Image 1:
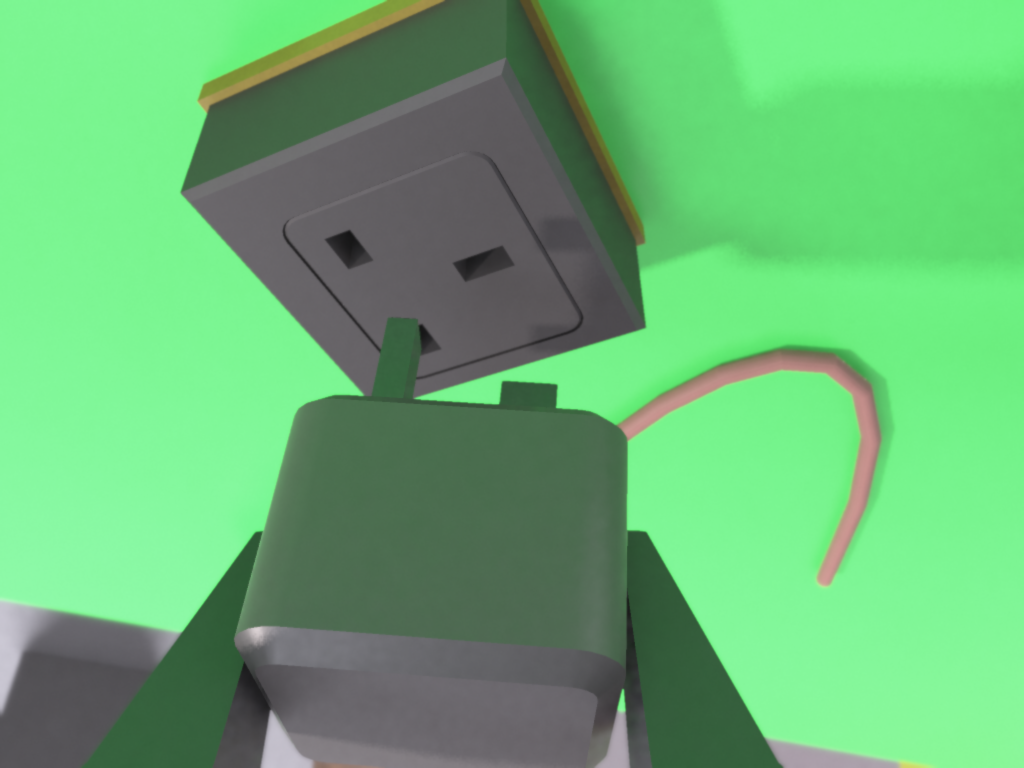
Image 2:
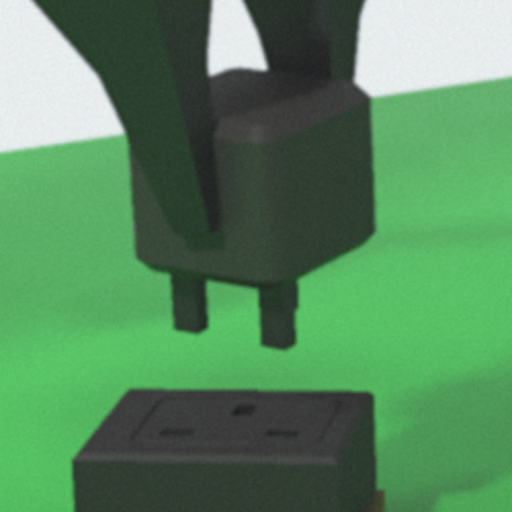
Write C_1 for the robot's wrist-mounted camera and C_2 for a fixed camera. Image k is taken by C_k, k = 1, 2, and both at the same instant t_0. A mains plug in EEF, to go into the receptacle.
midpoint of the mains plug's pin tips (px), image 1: (477,385)
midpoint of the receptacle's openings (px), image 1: (439,279)
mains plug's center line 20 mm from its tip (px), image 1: (462,505)
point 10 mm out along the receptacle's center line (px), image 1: (436,326)
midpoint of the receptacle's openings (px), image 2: (237,420)
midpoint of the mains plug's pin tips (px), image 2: (260,324)
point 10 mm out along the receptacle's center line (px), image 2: (235,373)
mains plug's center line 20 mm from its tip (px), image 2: (256,233)
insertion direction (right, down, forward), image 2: [0.03, 0.96, 0.27]
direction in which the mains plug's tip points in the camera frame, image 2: [0.05, 0.93, 0.36]
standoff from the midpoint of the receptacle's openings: 19 mm
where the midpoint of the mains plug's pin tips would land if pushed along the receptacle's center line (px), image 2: (264,414)
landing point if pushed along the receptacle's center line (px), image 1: (480,290)

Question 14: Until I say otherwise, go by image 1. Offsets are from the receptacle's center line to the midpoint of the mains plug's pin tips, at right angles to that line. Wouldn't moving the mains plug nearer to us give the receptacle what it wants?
Yes

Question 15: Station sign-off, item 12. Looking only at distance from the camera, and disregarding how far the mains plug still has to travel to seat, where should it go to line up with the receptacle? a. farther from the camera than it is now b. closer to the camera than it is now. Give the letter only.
b

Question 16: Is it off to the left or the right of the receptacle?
right

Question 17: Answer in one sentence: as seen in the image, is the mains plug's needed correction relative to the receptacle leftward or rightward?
Its needed correction is leftward.

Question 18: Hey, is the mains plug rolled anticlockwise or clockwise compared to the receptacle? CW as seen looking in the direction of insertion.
clockwise

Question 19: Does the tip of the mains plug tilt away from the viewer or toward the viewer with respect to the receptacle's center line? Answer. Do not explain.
toward

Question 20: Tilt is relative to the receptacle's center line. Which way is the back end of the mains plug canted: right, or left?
It's canted left.

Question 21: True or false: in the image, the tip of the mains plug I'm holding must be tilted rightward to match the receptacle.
False

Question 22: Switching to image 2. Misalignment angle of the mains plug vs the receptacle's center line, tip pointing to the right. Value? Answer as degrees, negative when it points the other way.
1

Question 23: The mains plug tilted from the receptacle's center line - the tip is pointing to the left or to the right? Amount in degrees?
right, 1°

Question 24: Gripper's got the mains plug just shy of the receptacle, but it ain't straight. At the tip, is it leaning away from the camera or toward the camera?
Away

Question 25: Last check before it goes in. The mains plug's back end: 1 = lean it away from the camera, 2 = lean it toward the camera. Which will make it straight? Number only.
1
